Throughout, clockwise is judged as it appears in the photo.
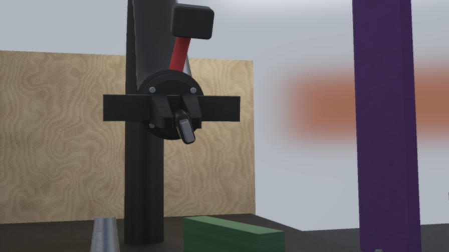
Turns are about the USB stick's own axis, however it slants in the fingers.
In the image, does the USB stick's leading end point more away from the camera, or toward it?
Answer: toward
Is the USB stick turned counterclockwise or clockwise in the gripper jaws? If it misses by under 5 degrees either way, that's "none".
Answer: counterclockwise
